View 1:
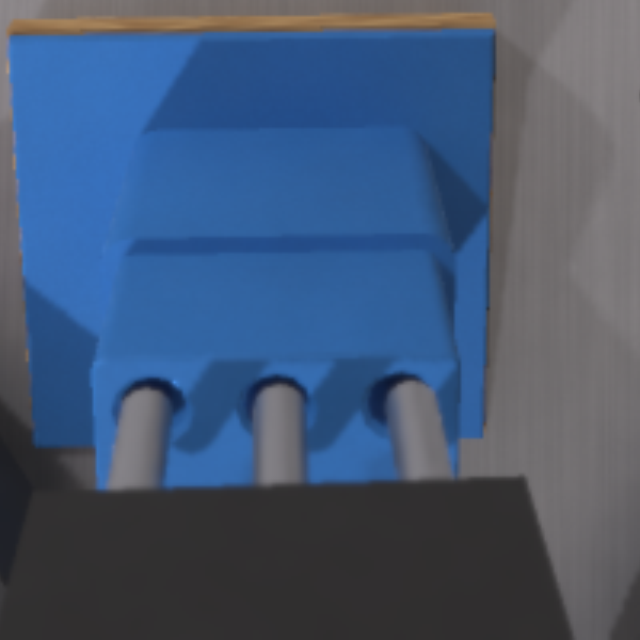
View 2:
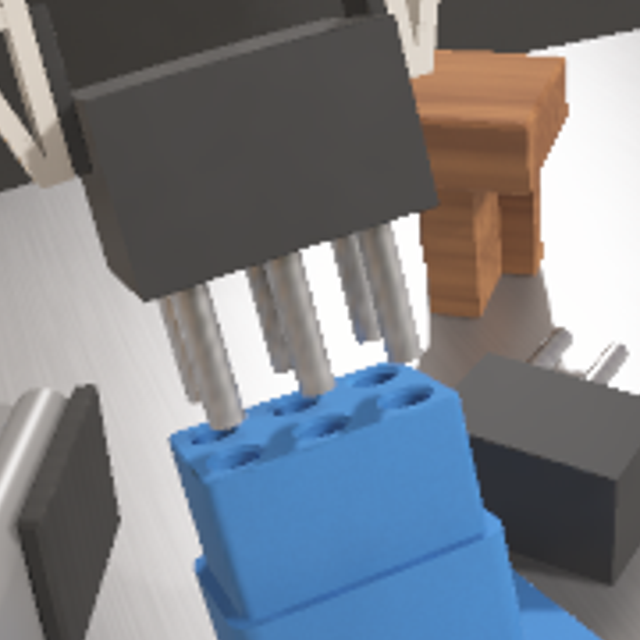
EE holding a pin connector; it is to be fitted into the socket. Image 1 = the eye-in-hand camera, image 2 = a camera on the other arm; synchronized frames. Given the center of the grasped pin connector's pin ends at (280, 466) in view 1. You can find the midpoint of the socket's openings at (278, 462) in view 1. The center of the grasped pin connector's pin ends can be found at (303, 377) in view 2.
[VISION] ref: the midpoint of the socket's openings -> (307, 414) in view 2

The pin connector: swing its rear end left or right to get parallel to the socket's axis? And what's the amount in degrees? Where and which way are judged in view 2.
1° right

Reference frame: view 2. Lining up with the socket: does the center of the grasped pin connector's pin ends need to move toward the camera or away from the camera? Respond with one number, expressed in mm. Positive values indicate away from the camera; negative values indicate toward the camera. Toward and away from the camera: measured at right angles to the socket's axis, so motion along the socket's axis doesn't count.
5

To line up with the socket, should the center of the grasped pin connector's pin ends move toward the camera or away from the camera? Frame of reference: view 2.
Away
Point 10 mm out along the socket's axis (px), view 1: (277, 535)
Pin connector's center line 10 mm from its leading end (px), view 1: (281, 542)
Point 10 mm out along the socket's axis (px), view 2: (289, 345)
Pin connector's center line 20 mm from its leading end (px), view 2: (263, 229)
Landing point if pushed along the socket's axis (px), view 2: (315, 424)
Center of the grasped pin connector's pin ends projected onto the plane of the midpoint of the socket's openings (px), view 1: (281, 421)
